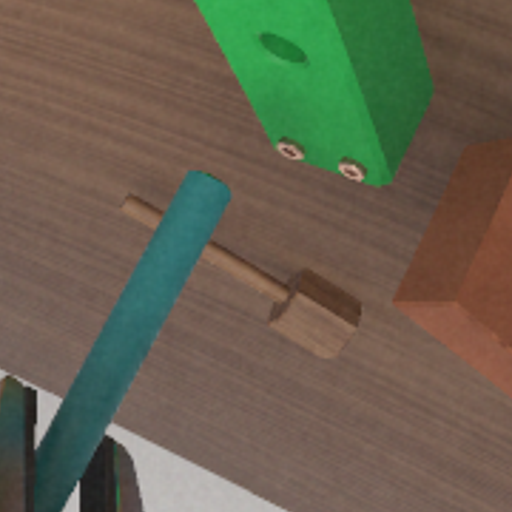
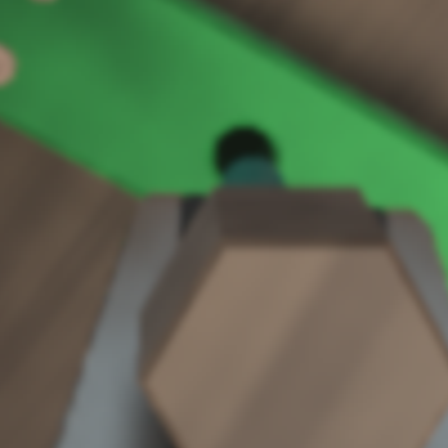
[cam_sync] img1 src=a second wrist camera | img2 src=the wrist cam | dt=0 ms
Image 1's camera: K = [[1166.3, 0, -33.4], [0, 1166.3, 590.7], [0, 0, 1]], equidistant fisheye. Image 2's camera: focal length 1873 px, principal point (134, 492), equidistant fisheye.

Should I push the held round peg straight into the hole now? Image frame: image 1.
Yes. It's lined up and straight, so guide it straight in.

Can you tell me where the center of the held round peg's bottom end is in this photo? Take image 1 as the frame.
(210, 182)

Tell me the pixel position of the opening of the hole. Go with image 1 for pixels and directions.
(280, 51)

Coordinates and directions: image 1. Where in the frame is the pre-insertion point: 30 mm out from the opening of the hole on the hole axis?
(171, 258)

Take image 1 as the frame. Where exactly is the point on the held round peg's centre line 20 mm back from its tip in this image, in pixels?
(131, 329)

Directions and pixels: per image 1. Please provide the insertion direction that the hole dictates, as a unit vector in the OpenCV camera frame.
[0.47, -0.88, -0.08]

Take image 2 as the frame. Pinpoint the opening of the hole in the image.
(244, 156)

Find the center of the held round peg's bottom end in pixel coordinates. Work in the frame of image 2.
(252, 190)

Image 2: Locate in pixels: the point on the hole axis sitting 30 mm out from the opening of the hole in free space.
(257, 214)

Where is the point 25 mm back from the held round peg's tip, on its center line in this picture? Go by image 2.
(267, 246)

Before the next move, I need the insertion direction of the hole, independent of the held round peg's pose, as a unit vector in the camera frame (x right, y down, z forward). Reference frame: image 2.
[0.02, -0.33, 0.94]

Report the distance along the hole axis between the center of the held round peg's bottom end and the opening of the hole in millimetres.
19.5 mm

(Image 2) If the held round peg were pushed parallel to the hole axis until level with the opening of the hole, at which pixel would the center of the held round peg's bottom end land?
(244, 155)

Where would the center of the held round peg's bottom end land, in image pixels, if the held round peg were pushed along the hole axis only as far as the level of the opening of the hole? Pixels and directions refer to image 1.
(279, 51)
